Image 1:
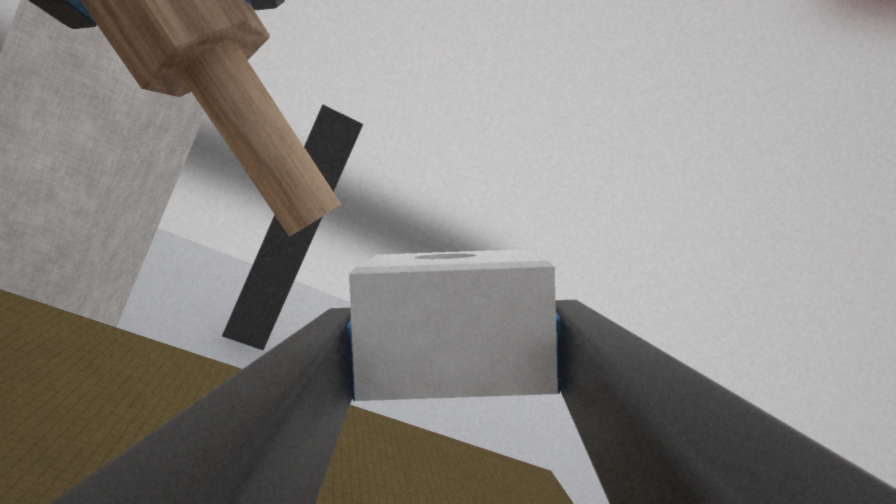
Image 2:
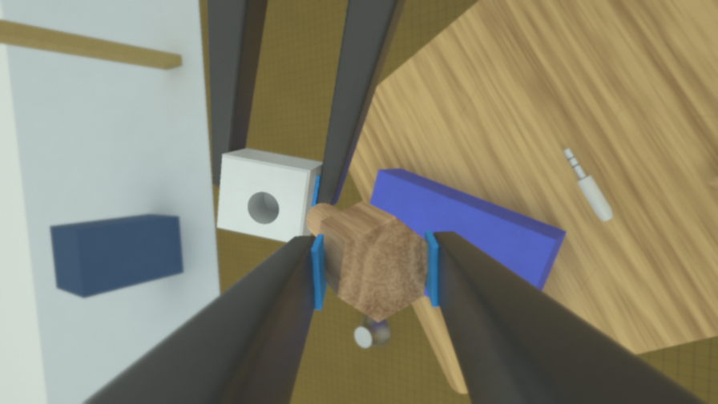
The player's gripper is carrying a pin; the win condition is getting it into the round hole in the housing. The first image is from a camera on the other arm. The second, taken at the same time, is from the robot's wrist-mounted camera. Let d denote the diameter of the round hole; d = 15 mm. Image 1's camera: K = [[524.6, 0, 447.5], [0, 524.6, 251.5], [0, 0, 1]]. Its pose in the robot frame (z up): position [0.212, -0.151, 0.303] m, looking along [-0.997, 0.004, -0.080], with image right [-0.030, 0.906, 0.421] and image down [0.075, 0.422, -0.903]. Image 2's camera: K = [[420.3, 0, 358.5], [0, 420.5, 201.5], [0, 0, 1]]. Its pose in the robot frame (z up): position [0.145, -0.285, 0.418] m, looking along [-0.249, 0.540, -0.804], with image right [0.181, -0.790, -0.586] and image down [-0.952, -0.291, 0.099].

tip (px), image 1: [315, 220]
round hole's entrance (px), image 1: [445, 256]
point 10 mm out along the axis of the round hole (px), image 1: [443, 213]
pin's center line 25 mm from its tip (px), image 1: [251, 124]
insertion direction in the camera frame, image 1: [0.04, 1.00, 0.07]
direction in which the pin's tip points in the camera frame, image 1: [0.52, 0.84, 0.17]
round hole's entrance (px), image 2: [263, 208]
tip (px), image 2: [322, 219]
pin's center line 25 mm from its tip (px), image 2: [341, 234]
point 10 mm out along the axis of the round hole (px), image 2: [254, 213]
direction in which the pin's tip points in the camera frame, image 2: [-0.35, -0.18, 0.92]
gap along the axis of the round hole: 9.6 mm
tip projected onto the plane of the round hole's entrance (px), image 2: [327, 213]
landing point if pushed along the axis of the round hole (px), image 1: [317, 262]

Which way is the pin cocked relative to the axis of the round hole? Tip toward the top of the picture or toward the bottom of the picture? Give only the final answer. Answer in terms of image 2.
down

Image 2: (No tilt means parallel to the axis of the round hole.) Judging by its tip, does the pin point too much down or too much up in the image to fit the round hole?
down

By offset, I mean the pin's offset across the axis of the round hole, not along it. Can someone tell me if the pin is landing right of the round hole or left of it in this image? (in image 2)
It's landing right of it.

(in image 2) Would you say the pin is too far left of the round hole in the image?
No

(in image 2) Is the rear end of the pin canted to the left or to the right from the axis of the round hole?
right

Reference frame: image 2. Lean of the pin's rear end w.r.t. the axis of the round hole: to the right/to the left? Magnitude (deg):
30 degrees right

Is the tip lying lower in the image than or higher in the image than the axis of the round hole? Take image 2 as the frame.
lower
